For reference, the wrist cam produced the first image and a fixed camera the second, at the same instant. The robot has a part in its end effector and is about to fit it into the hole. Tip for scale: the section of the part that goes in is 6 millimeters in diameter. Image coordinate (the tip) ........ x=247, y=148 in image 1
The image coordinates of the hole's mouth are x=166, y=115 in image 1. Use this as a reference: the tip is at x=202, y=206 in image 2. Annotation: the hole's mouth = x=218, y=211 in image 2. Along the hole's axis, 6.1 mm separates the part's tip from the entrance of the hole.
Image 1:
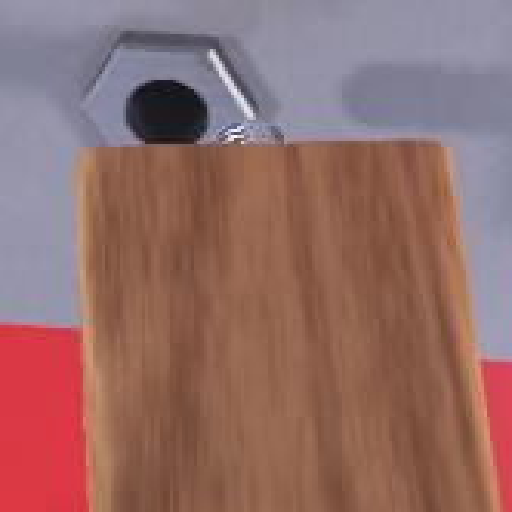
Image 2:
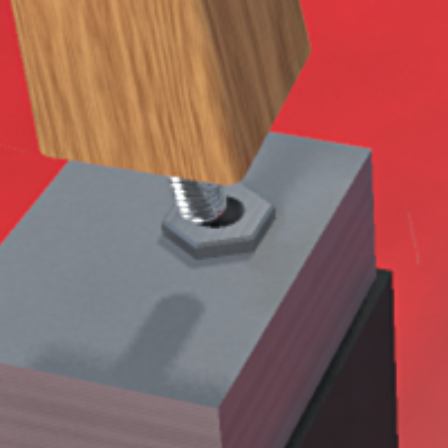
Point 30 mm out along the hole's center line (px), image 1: x=102, y=359
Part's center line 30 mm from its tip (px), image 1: x=272, y=421
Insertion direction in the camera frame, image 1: [0.10, -0.61, 0.79]
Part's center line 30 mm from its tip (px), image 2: x=158, y=6
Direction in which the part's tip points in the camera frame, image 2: [0.07, 0.76, 0.64]
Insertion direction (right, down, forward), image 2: [0.01, 0.85, 0.53]
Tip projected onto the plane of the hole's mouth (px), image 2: x=205, y=247
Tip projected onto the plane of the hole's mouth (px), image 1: x=255, y=106
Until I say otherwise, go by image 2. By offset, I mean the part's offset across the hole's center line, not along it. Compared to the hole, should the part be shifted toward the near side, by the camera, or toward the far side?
Toward the far side, 6.8 mm.
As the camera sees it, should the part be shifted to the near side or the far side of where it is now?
the far side
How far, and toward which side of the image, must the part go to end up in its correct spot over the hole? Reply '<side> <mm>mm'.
right 1.8mm
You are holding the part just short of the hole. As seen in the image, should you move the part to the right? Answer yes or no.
Yes
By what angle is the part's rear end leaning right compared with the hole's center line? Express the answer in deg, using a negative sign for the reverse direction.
-5
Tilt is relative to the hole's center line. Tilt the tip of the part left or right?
Left
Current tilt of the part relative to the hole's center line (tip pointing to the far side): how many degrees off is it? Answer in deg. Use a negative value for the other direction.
8
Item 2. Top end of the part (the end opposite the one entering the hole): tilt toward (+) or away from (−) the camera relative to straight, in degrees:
8°
